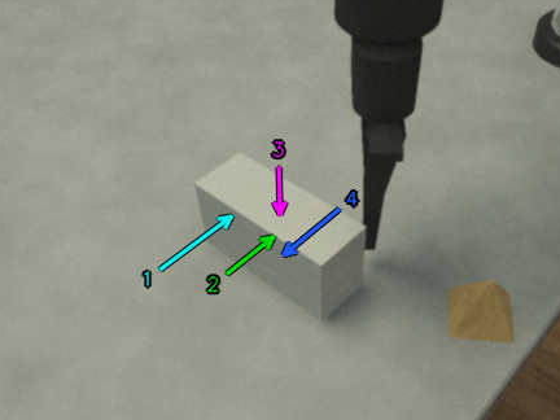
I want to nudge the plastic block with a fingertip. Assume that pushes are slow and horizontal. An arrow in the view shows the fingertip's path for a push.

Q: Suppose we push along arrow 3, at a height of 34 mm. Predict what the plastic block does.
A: It slides, and turns counterclockwise by about 10° (seen from above).
